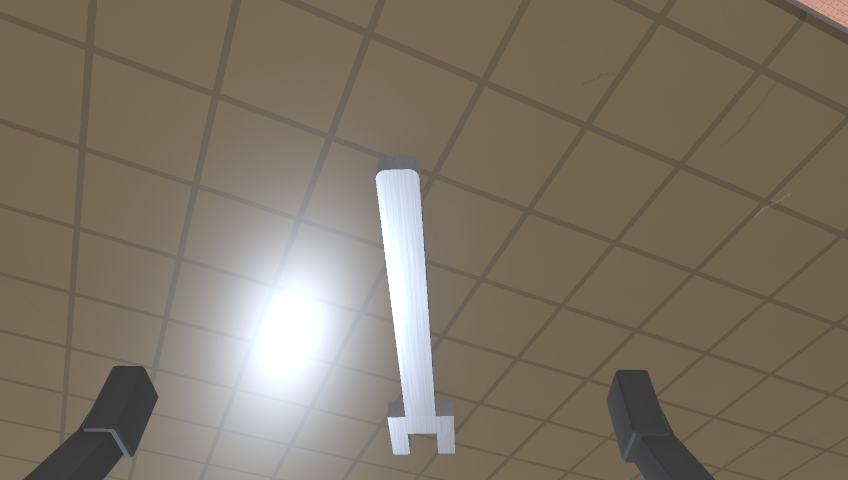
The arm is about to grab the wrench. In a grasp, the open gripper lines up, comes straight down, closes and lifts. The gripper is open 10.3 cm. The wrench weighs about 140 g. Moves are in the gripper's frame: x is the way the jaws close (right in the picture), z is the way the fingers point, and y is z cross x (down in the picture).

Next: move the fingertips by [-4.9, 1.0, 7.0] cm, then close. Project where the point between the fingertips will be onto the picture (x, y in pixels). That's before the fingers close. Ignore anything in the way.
[247, 224]

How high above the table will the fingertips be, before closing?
0.3 cm

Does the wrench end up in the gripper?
No

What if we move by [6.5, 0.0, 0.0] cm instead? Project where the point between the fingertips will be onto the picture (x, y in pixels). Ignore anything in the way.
[669, 385]

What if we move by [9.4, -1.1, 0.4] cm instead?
[808, 338]

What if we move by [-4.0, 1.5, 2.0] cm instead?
[239, 355]

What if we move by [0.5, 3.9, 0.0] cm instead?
[407, 472]
